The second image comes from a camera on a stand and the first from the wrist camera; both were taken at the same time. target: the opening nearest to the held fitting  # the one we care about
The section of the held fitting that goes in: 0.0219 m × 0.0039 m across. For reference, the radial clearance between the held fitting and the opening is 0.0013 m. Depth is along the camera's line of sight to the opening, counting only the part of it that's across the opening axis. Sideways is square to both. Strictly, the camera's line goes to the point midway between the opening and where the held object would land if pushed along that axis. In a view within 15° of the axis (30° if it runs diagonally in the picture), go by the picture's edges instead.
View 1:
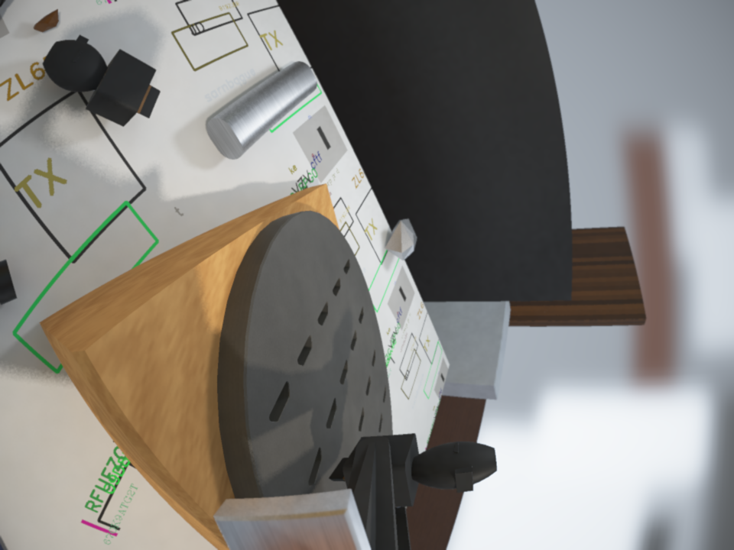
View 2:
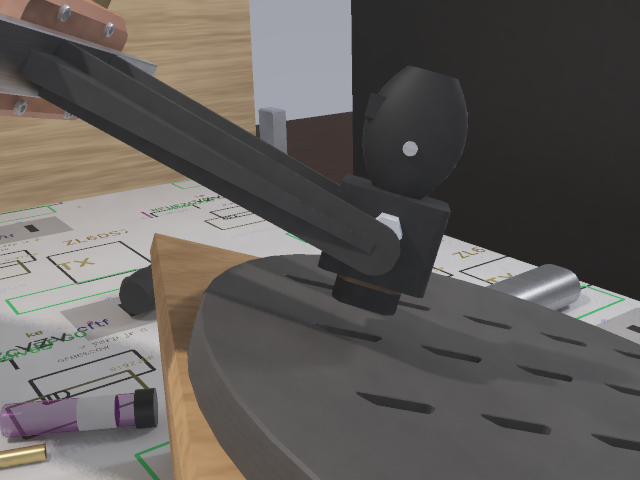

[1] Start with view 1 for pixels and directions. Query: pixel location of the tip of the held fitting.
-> [336, 470]

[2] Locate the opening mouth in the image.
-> [316, 467]

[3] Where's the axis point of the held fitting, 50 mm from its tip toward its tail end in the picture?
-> [436, 466]

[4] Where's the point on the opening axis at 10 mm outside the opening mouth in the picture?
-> [334, 468]

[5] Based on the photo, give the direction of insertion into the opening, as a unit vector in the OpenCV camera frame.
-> [-0.96, 0.18, 0.23]

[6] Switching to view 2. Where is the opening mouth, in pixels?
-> [350, 333]

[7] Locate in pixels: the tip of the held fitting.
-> [362, 307]

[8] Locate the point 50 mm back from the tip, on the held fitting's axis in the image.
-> [406, 160]

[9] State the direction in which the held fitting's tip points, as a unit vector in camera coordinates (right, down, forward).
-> [-0.27, 0.94, 0.20]

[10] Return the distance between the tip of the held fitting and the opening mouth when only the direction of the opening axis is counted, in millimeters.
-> 10 mm

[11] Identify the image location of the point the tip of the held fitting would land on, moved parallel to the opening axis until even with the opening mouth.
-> [352, 335]

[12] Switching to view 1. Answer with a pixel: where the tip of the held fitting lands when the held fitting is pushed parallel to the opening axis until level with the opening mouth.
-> [317, 470]

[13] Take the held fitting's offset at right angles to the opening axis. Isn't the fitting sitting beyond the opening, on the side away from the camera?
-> Yes

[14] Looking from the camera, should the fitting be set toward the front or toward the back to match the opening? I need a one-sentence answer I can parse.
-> It should be set toward the front.

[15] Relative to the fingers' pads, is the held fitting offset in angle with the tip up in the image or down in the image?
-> up

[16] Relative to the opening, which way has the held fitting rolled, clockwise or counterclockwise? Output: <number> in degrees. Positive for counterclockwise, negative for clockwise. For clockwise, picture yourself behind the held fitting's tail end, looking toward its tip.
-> -23.0

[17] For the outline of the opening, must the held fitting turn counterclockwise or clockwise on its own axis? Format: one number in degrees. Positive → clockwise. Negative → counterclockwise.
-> -23.0

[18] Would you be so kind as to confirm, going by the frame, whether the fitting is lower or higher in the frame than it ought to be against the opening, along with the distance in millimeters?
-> Lower, 1 mm

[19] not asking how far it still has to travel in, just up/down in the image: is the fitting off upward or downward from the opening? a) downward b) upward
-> a

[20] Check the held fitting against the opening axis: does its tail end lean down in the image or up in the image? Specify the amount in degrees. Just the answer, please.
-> down, 0.7°

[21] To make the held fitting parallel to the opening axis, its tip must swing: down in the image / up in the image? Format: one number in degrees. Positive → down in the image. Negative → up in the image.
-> 0.7

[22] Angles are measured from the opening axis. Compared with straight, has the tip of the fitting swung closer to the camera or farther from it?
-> farther

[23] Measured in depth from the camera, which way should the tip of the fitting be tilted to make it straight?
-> Toward the camera

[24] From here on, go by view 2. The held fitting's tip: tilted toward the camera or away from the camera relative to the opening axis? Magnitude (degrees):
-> toward, 0.6°

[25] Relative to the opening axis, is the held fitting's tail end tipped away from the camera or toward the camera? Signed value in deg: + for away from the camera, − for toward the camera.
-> 0.6
